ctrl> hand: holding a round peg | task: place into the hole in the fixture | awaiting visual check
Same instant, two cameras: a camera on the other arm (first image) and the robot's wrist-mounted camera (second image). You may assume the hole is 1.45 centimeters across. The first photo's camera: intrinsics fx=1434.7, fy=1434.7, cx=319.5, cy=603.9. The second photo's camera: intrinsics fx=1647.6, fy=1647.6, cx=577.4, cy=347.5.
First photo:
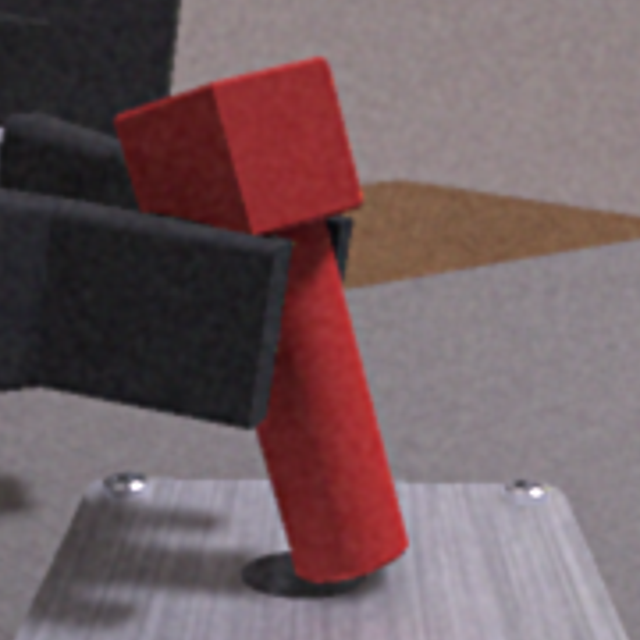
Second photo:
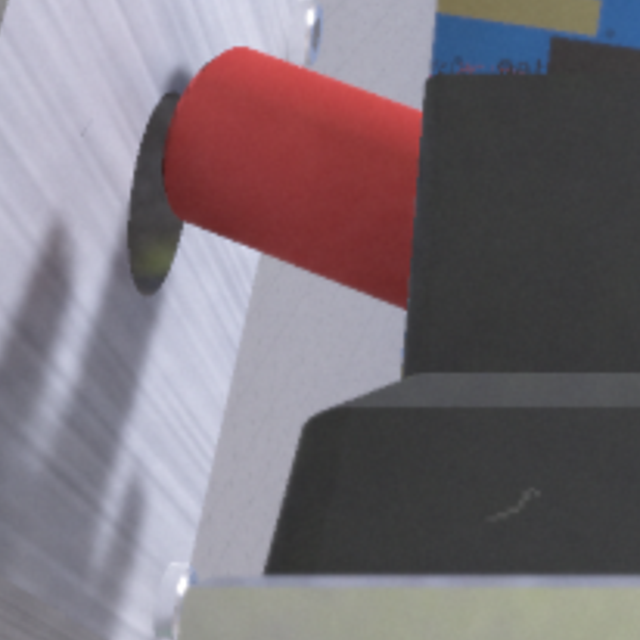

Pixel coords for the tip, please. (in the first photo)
(354, 563)
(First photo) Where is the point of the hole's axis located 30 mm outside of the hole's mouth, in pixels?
(305, 315)
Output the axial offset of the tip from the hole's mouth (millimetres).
2.0
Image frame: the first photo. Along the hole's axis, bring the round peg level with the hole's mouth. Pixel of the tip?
(353, 579)
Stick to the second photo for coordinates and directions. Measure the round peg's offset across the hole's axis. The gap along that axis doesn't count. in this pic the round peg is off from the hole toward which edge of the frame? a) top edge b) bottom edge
a
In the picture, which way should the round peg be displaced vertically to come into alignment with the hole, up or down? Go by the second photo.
Down
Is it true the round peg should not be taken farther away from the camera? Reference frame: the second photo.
Yes
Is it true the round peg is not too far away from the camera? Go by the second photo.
No
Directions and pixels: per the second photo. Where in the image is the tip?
(210, 132)
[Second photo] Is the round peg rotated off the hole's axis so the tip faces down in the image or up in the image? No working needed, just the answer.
Up
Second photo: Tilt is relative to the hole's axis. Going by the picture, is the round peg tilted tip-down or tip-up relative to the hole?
tip-up
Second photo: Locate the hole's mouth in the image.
(161, 194)
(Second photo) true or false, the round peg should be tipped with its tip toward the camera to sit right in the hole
true
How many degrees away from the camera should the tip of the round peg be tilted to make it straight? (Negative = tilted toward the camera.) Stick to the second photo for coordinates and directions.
-13.4°
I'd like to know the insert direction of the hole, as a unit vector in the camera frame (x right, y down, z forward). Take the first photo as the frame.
[-0.01, 0.91, 0.41]
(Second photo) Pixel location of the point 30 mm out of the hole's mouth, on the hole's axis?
(584, 258)
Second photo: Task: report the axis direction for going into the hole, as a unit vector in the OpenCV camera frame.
[-0.99, -0.15, 0.02]
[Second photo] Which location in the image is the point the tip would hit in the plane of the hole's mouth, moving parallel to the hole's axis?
(183, 128)
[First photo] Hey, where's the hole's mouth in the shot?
(302, 574)
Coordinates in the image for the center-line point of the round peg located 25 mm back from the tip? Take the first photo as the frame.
(295, 350)
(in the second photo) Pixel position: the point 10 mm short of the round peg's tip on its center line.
(331, 178)
